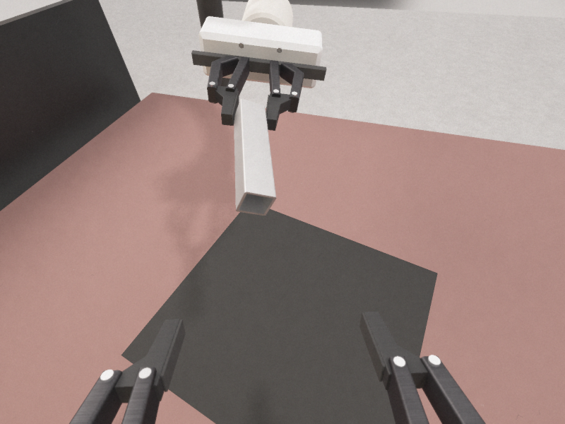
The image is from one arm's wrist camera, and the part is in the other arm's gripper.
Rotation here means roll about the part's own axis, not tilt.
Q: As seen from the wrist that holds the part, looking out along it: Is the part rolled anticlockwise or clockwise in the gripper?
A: Anticlockwise

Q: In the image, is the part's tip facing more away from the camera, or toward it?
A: Toward

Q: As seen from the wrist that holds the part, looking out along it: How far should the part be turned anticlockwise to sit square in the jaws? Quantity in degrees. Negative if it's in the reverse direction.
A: -18

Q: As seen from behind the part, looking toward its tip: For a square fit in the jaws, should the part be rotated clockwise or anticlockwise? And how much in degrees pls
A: Clockwise, 18°
